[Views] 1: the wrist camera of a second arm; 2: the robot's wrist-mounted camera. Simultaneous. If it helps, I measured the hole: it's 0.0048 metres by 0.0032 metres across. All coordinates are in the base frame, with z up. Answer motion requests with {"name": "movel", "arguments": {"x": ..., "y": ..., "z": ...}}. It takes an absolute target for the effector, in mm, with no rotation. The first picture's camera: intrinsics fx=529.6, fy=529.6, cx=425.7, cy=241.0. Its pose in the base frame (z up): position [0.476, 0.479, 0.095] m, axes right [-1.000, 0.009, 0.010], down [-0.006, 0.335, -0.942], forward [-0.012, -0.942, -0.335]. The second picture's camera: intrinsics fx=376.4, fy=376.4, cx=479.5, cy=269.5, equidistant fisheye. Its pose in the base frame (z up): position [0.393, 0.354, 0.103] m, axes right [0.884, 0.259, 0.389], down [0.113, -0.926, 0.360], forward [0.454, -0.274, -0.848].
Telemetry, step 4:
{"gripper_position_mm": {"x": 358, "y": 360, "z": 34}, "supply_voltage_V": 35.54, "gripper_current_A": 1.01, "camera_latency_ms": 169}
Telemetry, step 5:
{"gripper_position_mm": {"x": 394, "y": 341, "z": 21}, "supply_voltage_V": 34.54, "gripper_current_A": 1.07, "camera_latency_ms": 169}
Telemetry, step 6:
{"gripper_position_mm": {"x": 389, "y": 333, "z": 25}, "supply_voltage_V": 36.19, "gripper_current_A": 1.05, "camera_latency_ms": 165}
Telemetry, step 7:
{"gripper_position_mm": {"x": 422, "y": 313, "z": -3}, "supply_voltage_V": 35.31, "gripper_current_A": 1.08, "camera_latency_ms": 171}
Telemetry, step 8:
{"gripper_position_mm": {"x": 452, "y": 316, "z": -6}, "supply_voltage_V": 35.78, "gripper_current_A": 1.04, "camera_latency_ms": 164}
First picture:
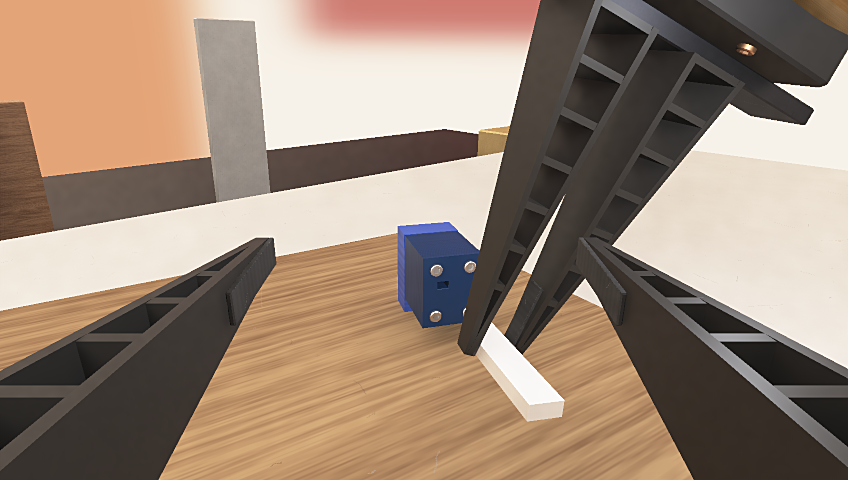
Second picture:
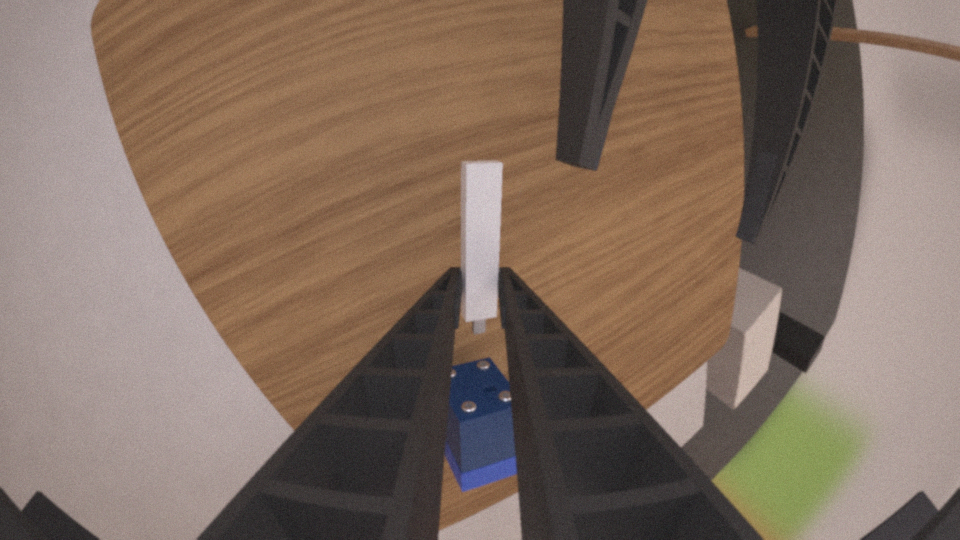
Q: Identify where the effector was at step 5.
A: {"x": 394, "y": 341, "z": 21}
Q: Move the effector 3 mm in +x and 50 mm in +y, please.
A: {"name": "movel", "arguments": {"x": 455, "y": 366, "z": -6}}
